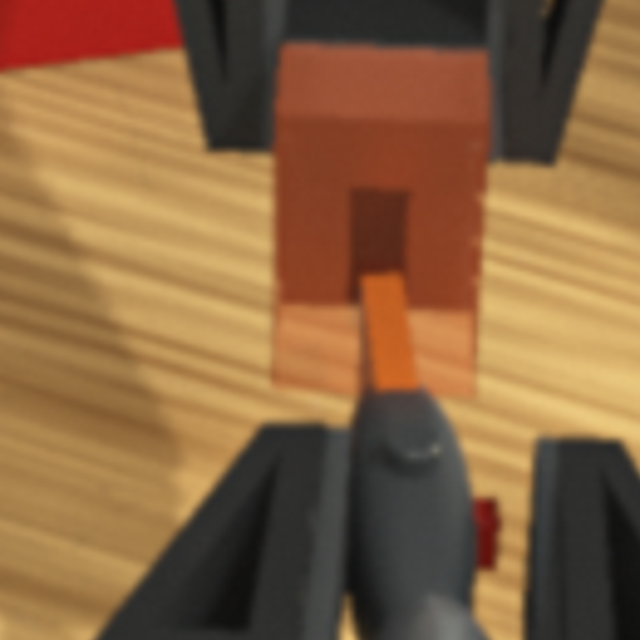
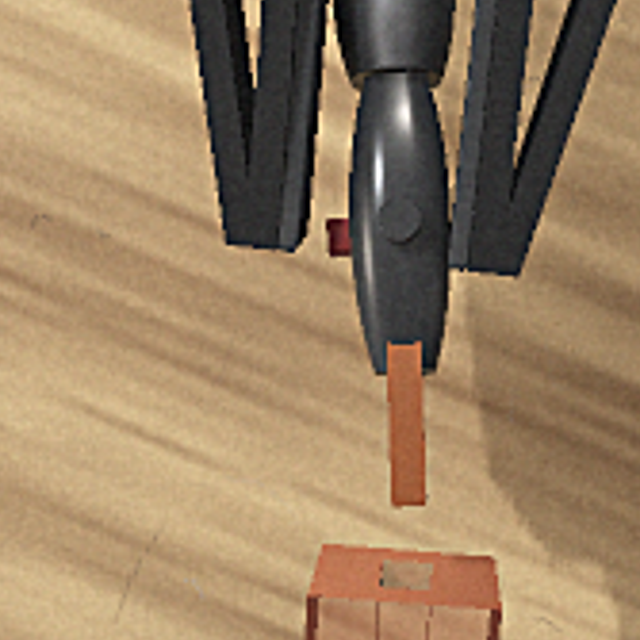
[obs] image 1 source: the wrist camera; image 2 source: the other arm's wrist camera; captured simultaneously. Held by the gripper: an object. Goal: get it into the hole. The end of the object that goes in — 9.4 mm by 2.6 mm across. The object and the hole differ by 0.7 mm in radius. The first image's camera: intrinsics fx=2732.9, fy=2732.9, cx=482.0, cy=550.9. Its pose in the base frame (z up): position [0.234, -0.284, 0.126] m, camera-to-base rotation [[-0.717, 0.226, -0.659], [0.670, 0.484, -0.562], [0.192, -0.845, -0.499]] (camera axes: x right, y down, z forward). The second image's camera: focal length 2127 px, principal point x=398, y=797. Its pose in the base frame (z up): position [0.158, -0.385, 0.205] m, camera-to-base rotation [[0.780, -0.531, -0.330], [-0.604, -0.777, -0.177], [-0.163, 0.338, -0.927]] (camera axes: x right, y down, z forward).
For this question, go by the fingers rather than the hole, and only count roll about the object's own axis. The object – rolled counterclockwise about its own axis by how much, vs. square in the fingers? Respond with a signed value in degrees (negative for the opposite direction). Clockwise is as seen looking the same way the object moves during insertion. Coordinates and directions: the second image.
-0.8
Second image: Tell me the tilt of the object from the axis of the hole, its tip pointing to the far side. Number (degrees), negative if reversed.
-8.8
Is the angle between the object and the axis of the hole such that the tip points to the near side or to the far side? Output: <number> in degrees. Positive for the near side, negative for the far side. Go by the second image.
8.8
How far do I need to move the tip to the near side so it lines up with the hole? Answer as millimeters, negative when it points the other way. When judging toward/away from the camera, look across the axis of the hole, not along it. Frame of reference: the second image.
2
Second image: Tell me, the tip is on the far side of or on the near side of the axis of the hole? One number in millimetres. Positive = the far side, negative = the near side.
2
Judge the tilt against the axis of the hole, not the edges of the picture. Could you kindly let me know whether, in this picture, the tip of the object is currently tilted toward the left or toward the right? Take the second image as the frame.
The tip is tilted toward the right.
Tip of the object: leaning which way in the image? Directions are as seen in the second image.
Right
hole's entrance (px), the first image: x=377, y=260
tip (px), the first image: x=378, y=328
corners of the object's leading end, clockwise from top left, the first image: x=361, y=274, x=399, y=274, x=394, y=380, x=357, y=381
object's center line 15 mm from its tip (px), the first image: x=399, y=480
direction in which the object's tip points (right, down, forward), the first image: [-0.12, -0.68, 0.72]
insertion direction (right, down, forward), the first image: [-0.02, -0.57, 0.82]
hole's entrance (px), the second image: x=406, y=574
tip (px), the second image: x=409, y=506
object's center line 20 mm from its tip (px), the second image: x=401, y=236
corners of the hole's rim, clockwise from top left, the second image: x=383, y=559, x=432, y=563, x=432, y=591, x=379, y=586
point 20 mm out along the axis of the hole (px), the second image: x=427, y=305
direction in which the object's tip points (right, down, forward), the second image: [0.03, 0.99, 0.14]
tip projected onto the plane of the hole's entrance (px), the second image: x=404, y=568
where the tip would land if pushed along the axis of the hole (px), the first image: x=379, y=292
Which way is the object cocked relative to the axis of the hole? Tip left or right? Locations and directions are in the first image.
left
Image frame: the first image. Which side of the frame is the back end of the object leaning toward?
Right
